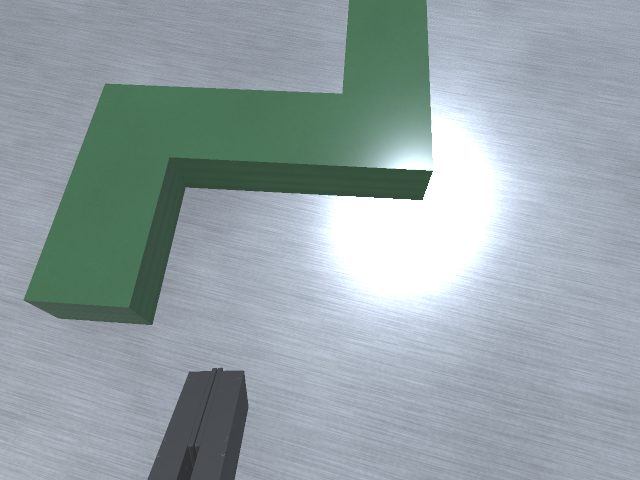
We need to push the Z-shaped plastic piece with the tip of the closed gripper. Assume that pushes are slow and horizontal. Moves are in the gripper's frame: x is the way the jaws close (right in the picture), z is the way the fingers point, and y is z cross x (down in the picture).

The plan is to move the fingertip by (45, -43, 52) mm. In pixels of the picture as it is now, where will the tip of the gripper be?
(396, 137)

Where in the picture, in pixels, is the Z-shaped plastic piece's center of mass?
(262, 141)

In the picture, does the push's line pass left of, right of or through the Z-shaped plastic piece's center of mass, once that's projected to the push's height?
Right of it

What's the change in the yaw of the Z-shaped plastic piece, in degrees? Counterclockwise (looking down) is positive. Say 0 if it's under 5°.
14

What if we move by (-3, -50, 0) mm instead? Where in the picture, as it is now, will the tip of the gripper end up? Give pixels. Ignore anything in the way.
(170, 165)
